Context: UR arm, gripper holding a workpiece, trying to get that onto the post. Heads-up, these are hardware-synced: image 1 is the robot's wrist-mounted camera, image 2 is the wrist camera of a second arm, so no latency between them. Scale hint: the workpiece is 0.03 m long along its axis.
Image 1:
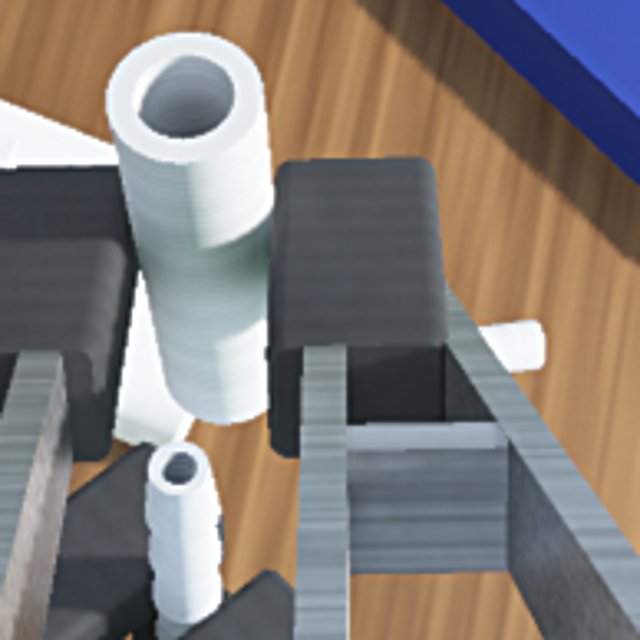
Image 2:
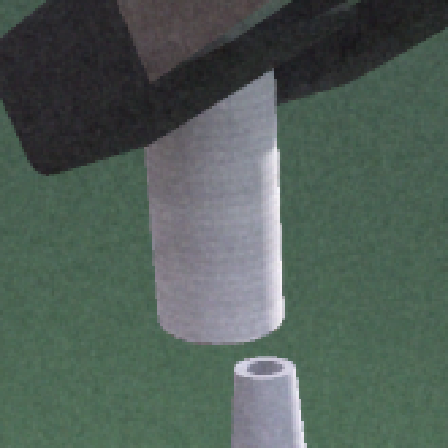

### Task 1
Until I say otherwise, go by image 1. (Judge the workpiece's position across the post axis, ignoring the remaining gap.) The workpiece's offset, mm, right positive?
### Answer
3 mm

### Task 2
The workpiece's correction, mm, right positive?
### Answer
-3 mm

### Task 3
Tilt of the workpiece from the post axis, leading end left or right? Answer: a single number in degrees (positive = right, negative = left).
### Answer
3

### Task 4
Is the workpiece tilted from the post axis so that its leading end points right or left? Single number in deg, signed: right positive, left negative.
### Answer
3

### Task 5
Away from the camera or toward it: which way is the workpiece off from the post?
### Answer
away

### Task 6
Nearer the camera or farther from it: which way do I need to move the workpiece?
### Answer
Nearer the camera.

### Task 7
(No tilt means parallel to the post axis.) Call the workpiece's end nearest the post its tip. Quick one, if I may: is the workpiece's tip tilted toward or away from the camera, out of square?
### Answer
Away

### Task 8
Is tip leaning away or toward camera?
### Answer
away
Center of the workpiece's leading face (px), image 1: (225, 369)
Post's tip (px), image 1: (179, 468)
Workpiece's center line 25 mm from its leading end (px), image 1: (192, 148)
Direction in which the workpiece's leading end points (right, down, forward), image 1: [0.03, 0.49, 0.87]
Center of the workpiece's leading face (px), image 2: (221, 321)
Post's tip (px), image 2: (264, 367)
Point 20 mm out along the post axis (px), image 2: (248, 6)
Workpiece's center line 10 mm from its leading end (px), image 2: (212, 160)
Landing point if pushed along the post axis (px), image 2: (222, 331)
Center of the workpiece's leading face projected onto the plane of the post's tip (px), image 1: (225, 374)

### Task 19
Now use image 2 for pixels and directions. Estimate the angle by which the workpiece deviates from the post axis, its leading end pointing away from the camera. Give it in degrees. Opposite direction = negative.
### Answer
5
